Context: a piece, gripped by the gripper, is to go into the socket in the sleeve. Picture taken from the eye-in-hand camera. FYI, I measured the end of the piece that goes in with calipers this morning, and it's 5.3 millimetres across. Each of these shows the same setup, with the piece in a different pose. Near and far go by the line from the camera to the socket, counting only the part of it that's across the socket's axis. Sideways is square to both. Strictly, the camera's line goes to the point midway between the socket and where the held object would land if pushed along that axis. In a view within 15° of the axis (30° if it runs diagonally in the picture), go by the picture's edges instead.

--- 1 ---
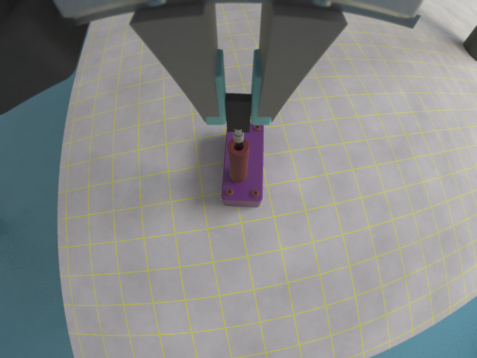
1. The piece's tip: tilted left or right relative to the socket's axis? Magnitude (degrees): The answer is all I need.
0 degrees
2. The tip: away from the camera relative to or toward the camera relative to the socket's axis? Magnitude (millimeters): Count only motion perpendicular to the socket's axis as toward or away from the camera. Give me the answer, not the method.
0 mm
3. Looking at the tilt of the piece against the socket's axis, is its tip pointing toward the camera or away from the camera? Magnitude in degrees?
0 degrees
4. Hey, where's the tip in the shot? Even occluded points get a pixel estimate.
(238, 138)
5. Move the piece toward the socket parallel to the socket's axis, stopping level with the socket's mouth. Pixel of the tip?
(238, 146)

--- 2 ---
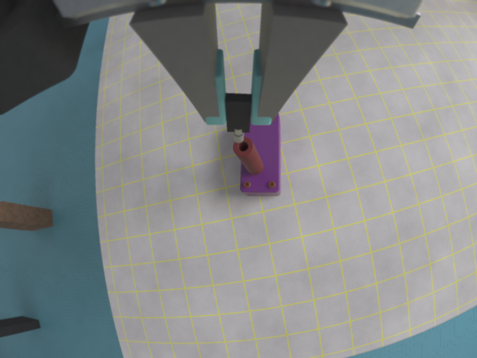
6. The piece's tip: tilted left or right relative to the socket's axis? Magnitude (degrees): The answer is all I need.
Left, 14 degrees
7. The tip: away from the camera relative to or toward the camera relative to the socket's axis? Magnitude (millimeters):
0 mm
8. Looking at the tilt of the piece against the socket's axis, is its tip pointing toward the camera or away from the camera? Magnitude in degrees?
0 degrees
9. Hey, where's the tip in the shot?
(238, 138)
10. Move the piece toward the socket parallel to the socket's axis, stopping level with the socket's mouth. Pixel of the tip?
(243, 146)

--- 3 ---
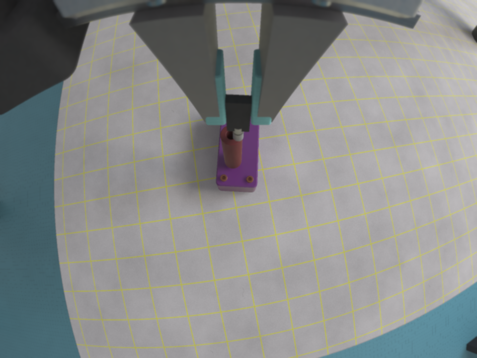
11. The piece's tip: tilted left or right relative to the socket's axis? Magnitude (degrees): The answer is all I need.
0 degrees
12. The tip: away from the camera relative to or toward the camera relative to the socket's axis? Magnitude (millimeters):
Toward, 3 mm
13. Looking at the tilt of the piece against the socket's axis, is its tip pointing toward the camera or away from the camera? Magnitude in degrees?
Toward, 3 degrees
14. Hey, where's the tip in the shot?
(238, 136)
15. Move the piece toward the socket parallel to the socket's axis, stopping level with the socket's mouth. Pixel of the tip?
(238, 139)

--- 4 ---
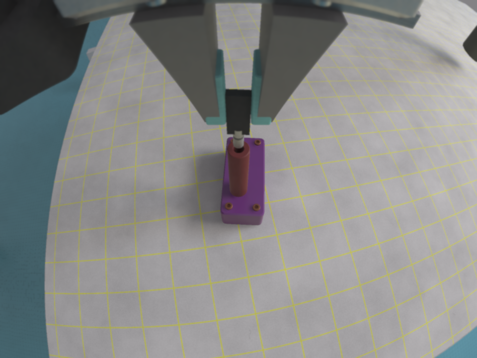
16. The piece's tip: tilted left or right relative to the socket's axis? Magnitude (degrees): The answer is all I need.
0 degrees
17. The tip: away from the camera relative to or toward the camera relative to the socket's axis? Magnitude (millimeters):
0 mm
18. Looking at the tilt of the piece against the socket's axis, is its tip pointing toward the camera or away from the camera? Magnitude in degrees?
0 degrees
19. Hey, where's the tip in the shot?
(238, 144)
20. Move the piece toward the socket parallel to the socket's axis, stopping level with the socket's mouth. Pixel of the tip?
(238, 148)

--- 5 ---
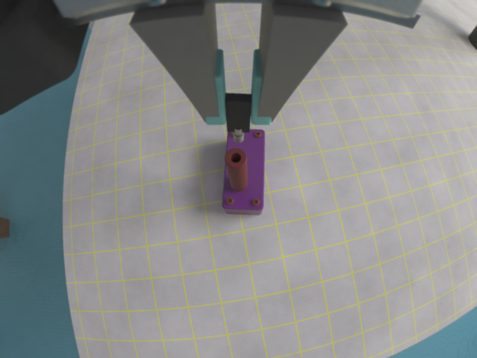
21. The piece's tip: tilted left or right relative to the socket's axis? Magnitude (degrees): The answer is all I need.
Left, 2 degrees
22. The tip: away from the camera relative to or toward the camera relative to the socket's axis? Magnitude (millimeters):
Away, 7 mm
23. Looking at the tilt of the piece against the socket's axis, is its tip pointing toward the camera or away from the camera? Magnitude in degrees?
0 degrees
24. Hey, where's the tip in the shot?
(238, 138)
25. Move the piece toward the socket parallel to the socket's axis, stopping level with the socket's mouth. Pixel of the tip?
(239, 146)

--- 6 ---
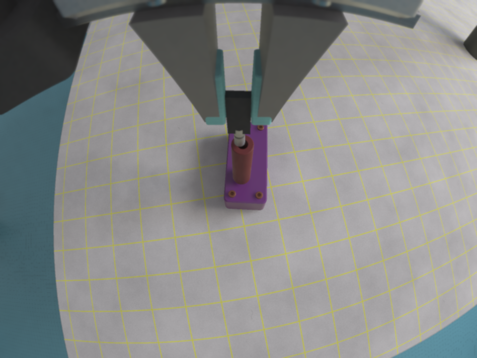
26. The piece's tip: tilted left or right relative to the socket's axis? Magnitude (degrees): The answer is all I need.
Right, 1 degree
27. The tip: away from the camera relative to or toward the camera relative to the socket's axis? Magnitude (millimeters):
0 mm
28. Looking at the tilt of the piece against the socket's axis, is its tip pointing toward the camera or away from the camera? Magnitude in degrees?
Toward, 5 degrees
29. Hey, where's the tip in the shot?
(239, 142)
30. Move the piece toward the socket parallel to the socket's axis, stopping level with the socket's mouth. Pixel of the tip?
(239, 144)
